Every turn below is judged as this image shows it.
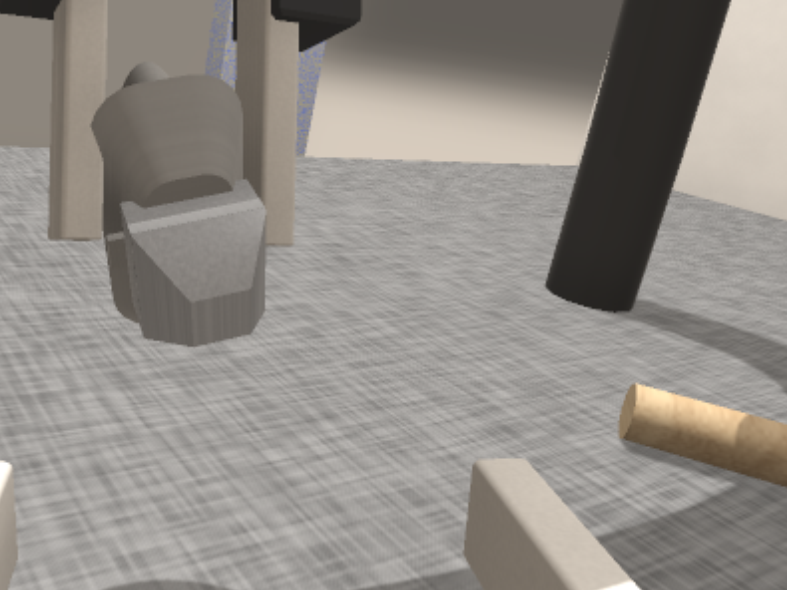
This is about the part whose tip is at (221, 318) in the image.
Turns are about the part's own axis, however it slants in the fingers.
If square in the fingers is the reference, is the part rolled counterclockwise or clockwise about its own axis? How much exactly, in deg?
Counterclockwise, 15.9°
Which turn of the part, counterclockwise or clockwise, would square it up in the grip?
Clockwise
